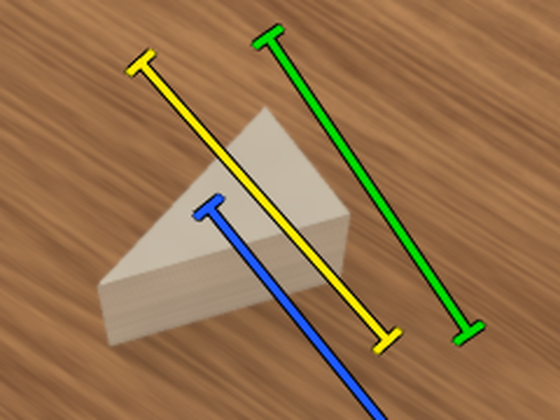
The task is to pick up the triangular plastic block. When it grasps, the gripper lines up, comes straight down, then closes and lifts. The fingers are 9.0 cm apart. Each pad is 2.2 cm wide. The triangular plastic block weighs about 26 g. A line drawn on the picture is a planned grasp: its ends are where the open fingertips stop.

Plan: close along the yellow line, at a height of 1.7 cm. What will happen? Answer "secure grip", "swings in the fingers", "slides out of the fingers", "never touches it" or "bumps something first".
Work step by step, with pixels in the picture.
Open fingertips: (140, 62) and (387, 340)
Way in: clear.
The fingers overlap it by 1.7 cm from their tips.
Width at the pads: 3.1 cm
Once gripped, the pads press on it head-on.
Weight: about 26 g
Center of mass: (238, 235), 1.2 cm horizontally from the middle of where it's gripped
The pads can hold that.
Answer: secure grip
